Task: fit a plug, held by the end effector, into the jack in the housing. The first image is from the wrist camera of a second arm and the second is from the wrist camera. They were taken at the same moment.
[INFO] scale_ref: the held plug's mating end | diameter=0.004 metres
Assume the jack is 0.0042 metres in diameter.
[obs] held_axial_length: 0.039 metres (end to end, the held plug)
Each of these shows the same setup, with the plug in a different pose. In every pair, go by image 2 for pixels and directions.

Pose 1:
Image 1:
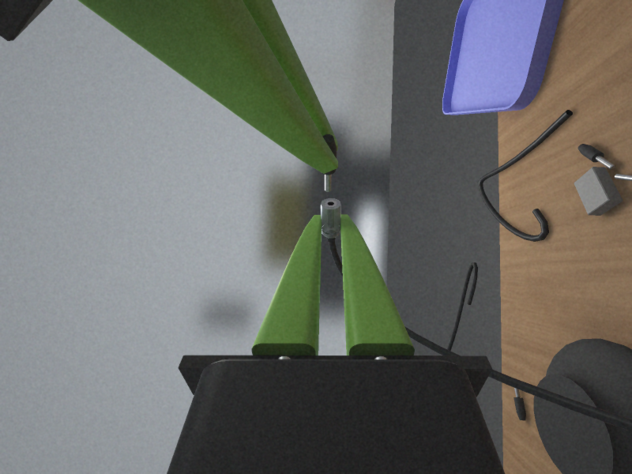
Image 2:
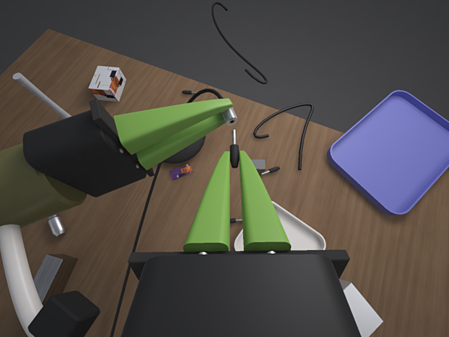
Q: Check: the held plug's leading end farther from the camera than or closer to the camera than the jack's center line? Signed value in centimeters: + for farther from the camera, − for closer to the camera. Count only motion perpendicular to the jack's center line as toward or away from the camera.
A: -0.2
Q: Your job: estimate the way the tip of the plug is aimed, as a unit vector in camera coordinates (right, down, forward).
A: [-0.01, -0.92, 0.39]

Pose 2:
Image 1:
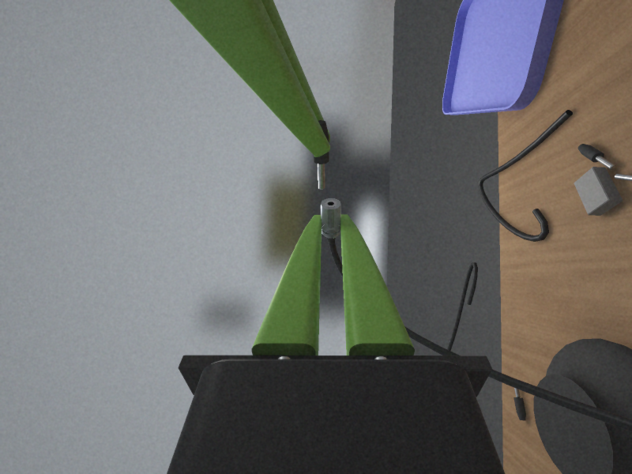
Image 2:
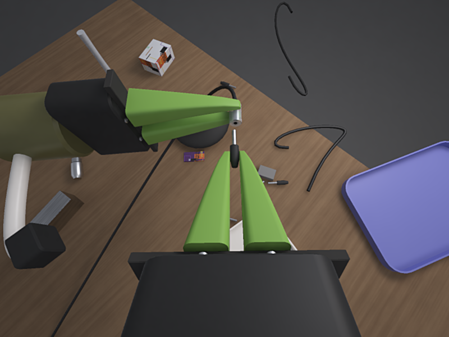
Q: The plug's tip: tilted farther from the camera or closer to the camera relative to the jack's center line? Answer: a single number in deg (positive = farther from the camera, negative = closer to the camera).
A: 0
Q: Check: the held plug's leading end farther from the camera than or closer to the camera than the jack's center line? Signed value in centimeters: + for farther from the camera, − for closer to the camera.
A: -0.5
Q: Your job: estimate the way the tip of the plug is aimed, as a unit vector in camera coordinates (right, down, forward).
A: [-0.01, -0.92, 0.39]

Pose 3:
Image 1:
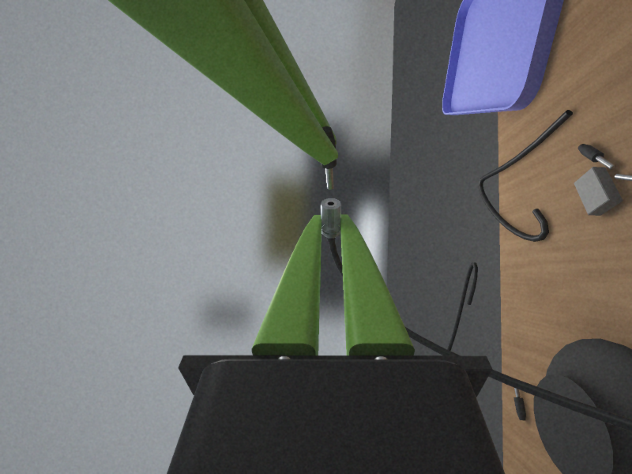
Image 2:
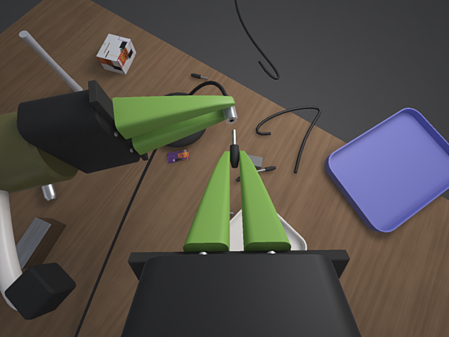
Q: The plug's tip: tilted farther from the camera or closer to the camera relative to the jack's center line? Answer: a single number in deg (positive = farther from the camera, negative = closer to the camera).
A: 5
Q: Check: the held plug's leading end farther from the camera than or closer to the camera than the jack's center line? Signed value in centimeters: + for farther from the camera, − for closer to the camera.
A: 0.0
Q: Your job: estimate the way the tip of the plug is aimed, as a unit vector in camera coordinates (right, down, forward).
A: [-0.01, -0.92, 0.39]

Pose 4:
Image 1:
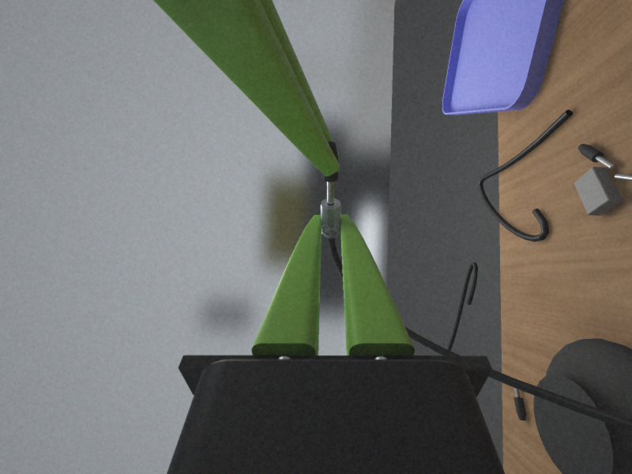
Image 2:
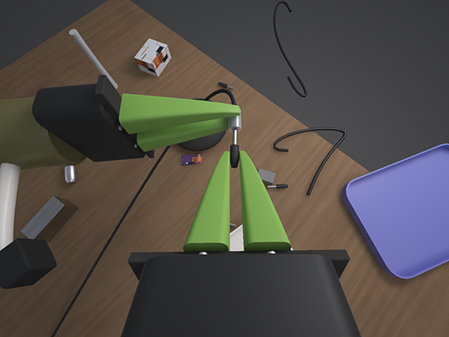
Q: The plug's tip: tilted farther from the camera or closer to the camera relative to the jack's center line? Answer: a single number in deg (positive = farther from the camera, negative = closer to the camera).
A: 0
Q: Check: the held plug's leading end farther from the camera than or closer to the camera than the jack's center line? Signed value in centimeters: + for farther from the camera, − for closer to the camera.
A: 0.0
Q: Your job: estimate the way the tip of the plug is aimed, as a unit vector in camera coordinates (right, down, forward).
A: [0.03, -0.92, 0.39]
